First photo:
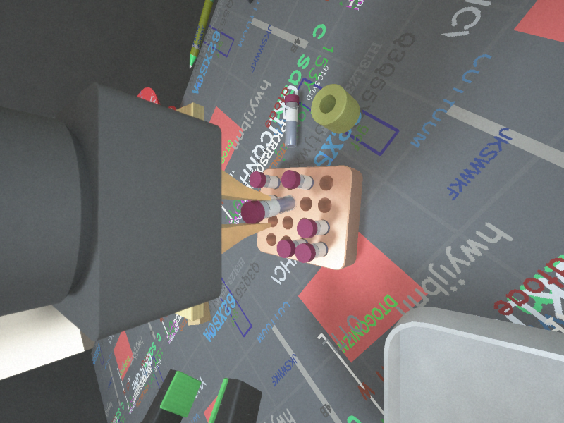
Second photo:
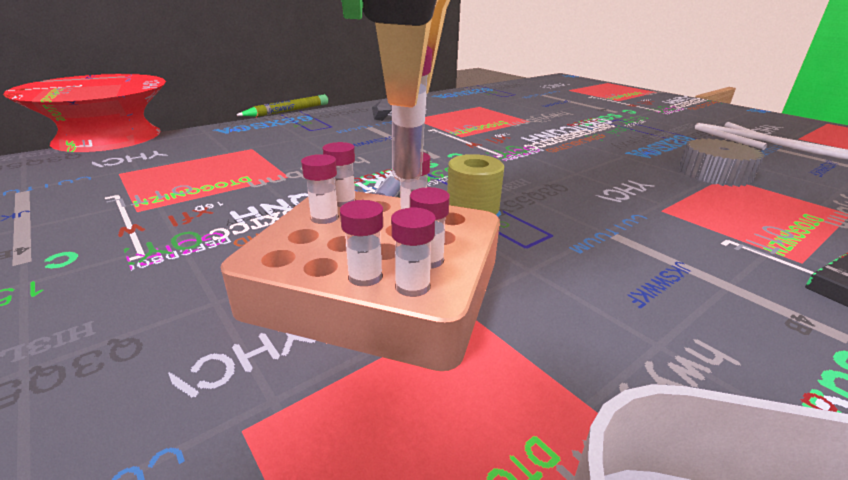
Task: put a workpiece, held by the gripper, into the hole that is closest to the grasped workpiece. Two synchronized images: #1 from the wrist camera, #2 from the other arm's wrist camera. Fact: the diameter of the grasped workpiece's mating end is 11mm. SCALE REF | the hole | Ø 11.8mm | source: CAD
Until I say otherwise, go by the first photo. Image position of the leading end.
(290, 202)
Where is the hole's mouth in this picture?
(305, 203)
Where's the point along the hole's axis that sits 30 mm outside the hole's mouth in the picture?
(282, 202)
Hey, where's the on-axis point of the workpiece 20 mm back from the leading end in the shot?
(274, 206)
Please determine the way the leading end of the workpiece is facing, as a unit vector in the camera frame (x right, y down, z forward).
[0.55, -0.16, 0.82]
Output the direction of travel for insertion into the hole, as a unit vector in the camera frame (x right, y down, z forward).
[0.62, 0.02, 0.78]
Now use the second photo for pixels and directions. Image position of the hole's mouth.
(400, 230)
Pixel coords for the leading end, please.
(406, 174)
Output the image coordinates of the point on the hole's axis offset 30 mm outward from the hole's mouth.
(399, 158)
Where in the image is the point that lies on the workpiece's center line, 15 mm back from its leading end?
(407, 138)
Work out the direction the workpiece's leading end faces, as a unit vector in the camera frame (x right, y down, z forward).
[-0.05, 0.75, 0.66]
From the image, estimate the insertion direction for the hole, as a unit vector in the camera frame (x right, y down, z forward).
[-0.02, 0.86, 0.50]
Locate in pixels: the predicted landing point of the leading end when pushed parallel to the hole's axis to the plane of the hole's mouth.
(406, 231)
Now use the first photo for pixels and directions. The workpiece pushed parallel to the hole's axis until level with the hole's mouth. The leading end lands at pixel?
(308, 204)
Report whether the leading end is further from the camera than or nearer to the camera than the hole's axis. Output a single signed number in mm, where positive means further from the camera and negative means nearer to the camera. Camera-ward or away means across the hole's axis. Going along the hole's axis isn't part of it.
-2.8
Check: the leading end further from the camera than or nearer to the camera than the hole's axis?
Nearer
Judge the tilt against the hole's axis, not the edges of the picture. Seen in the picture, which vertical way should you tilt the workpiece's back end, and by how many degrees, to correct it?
Up, 10°
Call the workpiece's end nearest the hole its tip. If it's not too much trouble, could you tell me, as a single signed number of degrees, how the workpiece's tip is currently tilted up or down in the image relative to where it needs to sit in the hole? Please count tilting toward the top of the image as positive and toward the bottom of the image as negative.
+10°
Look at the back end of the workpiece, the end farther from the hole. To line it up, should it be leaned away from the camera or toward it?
Away
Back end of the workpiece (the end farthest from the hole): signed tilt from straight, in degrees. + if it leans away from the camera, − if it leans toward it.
-5°
